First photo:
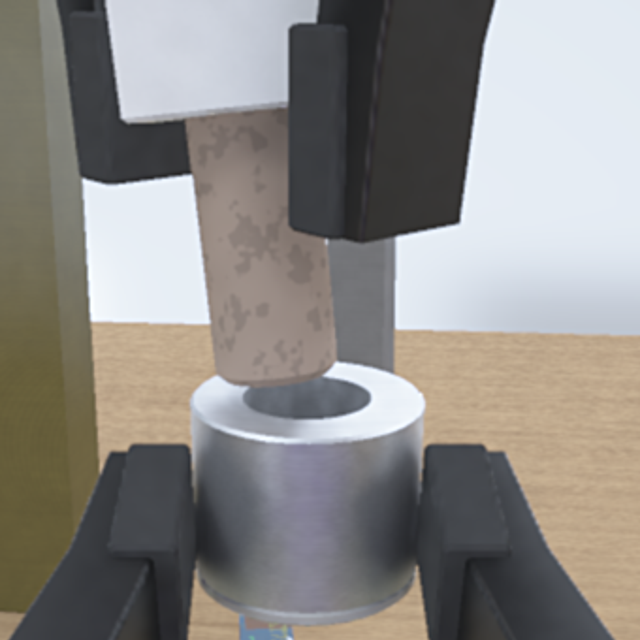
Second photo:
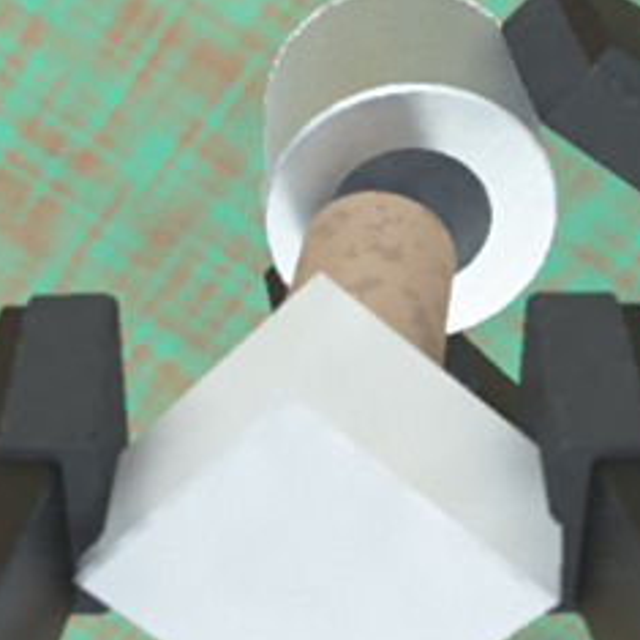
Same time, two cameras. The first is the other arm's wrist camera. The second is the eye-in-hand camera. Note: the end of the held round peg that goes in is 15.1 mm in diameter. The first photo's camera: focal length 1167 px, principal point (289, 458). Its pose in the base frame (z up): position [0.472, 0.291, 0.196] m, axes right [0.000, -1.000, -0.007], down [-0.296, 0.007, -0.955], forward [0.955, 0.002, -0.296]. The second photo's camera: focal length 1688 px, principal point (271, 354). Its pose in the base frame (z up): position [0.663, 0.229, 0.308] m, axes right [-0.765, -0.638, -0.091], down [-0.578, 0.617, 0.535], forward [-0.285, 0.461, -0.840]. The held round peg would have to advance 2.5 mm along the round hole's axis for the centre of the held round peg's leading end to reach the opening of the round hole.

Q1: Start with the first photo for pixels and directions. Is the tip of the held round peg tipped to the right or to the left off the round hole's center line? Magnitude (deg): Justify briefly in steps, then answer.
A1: Tip at (277, 374)
30 mm back along its center line: (251, 124)
If it were straight, that would be at (276, 124)
The difference has a component of 26.0 px to the left
At about 8.68 px/mm, that's 26.0 / 8.68 = 3.0 mm
Its rear end leans asin(3.0 / 30) = 6° that way, so its tip points to the right
=> 6° right

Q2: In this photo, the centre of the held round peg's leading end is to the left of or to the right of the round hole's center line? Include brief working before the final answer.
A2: Tip at (277, 374), round hole at (307, 396)
Gap along the axis ≈ 2.5 mm
Pushed straight in, it lands at (277, 393)
Its miss has a component of 29.7 px to the left
Scale that way ≈ 8.05 px/mm
Offset = 29.7 / 8.05 = 3.7 mm
=> left

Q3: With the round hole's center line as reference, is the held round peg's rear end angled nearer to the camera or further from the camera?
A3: further

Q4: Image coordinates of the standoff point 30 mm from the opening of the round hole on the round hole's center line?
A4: (308, 148)

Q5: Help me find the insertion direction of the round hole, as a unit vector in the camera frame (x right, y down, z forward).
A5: [0.00, 0.92, 0.39]

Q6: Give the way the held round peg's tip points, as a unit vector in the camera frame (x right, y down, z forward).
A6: [0.10, 0.95, 0.28]

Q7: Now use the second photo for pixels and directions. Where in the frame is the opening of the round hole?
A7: (410, 220)

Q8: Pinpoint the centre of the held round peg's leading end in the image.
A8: (379, 253)

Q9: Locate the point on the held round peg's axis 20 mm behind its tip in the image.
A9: (354, 375)

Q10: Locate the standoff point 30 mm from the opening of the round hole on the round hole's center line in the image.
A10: (431, 408)

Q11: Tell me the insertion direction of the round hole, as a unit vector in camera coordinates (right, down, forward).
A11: [0.01, -0.59, 0.81]

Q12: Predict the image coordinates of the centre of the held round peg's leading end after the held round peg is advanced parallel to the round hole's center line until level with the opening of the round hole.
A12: (377, 239)

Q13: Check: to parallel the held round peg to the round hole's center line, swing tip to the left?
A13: yes

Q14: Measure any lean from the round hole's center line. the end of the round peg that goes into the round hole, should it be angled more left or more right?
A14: left
